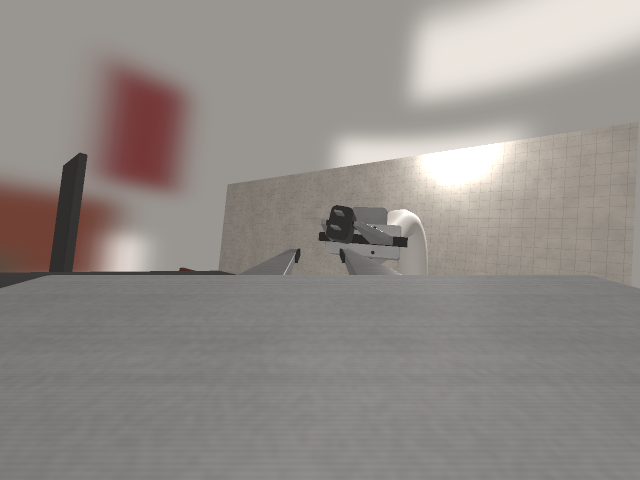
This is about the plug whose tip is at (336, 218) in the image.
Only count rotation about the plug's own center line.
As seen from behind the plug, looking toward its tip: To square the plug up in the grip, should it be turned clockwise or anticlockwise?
clockwise
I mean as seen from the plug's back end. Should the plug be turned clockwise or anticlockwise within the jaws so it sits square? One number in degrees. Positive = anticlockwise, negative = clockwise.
-7
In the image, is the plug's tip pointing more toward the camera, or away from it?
toward
